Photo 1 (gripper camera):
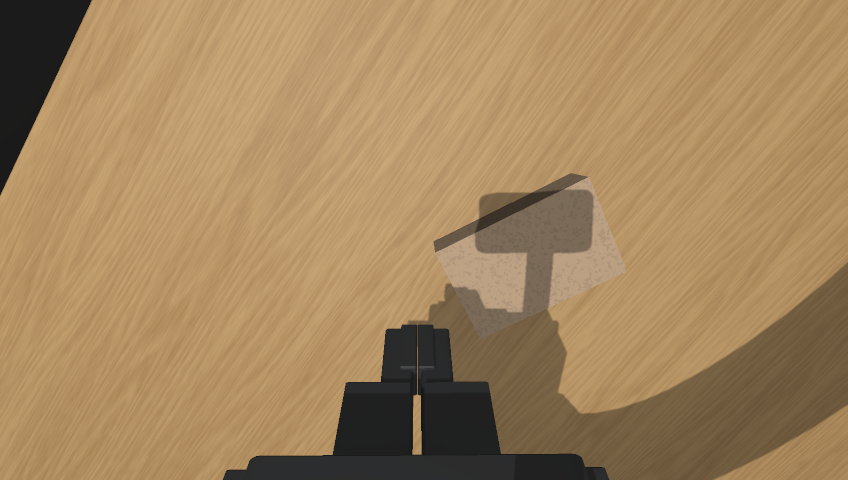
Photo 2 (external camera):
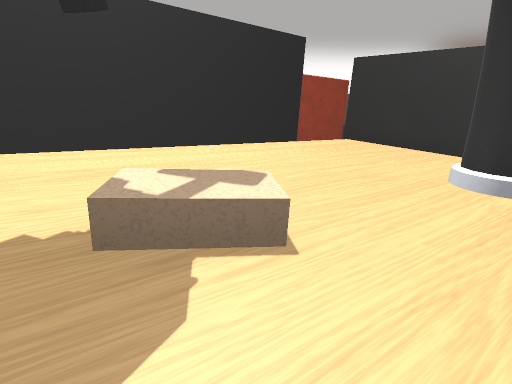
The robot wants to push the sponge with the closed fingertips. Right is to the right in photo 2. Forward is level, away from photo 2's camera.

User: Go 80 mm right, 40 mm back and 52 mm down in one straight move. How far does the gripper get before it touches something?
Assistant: All the way
